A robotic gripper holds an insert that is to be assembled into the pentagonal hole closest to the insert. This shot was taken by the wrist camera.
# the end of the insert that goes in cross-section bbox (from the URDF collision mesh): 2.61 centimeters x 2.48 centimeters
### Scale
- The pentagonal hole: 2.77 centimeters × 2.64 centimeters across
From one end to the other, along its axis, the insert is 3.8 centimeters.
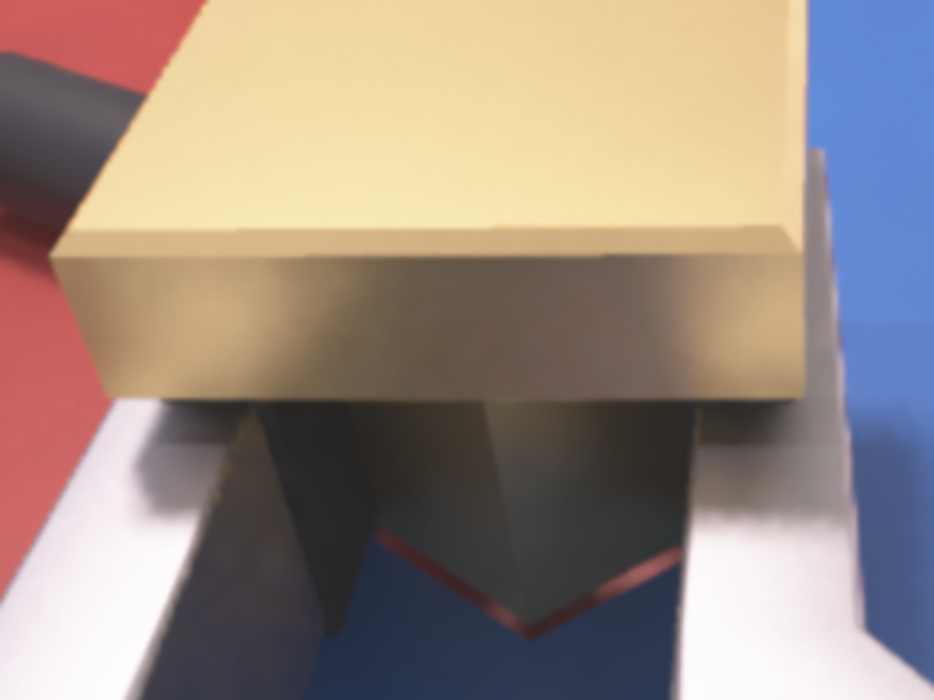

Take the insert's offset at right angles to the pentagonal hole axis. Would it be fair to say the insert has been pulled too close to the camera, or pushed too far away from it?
pulled
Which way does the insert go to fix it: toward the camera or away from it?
Away from the camera, 1 mm.
